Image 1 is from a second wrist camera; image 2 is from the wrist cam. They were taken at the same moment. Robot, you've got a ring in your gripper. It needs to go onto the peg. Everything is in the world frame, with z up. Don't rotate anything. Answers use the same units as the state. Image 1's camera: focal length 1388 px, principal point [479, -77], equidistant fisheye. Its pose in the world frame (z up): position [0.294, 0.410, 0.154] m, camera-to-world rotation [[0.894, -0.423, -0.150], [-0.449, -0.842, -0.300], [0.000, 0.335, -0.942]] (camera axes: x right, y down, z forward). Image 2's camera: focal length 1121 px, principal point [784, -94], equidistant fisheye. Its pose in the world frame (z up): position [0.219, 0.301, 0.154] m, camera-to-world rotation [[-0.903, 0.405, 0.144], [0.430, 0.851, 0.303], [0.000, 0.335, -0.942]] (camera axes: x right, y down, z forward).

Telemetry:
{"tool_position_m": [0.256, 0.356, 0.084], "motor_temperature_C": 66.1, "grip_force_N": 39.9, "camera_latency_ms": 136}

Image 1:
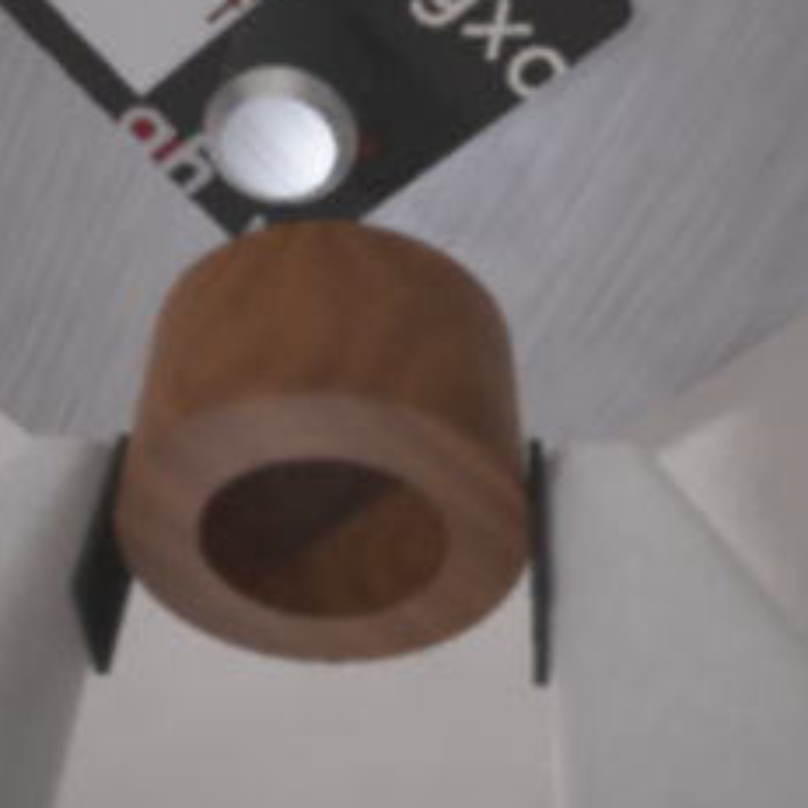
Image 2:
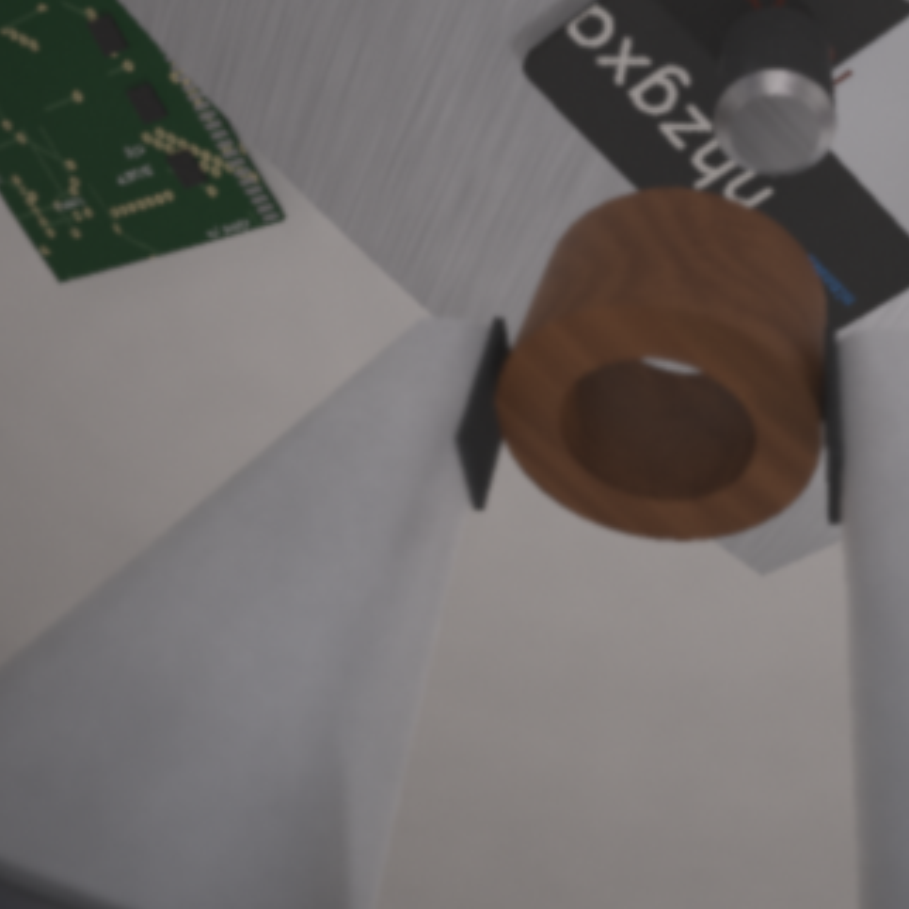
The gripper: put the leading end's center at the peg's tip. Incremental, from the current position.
[-0.007, 0.004, -0.032]

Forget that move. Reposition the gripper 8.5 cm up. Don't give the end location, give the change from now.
[0.000, 0.000, 0.085]
